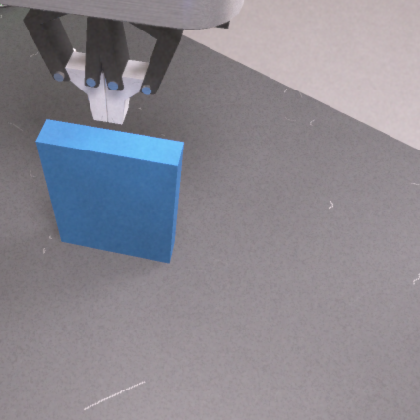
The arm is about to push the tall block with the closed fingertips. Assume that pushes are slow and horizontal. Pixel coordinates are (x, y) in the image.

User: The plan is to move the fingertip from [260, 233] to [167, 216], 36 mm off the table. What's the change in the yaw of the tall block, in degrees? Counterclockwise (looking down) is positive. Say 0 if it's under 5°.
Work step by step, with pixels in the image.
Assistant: In the image, it goes mostly left.
The center of mass is at [114, 198]. Projected to the push's height, it's at [115, 206].
The push's line passes through the center of mass.
Pushing left, through the center of mass, slides it with almost no turn.
Answer: 0
